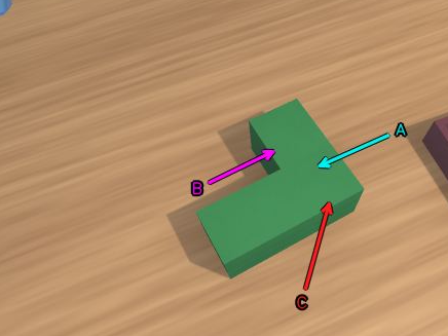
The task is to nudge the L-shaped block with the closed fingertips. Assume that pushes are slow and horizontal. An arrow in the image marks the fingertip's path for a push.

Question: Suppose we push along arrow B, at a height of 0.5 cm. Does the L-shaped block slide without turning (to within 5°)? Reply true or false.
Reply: false
